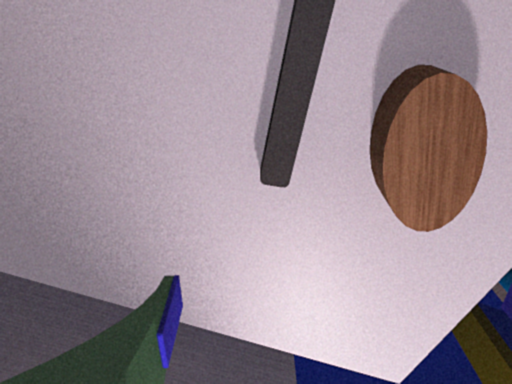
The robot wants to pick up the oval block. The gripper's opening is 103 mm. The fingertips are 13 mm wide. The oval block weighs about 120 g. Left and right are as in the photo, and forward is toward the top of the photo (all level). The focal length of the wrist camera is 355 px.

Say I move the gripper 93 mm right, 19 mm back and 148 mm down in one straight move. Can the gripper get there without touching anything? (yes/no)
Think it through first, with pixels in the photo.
Path of the gripper's tip: (344, 290) to (428, 160)
Height above the table: 168 mm to 20 mm
Nothing is in the way.
Answer: yes
